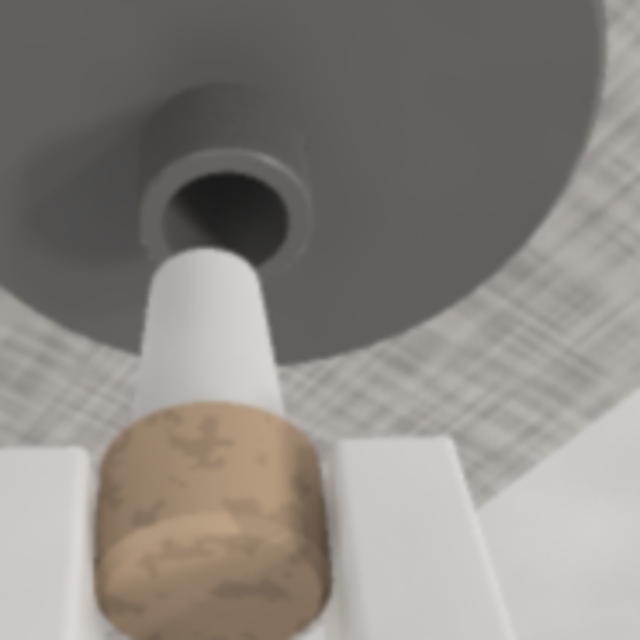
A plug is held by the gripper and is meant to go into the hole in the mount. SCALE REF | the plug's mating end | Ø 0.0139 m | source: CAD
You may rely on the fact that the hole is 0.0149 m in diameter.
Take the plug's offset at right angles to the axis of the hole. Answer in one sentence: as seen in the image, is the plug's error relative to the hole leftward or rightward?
Its error is leftward.
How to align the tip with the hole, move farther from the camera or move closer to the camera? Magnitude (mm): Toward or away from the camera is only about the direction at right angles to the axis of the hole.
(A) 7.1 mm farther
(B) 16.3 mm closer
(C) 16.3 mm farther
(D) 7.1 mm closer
A
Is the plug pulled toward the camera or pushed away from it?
pulled
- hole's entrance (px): (225, 225)
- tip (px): (204, 292)
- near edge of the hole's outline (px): (223, 171)
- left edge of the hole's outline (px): (161, 227)
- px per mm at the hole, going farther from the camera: 6.9
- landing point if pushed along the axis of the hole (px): (201, 175)
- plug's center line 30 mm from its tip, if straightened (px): (211, 523)
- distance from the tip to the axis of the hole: 7.5 mm
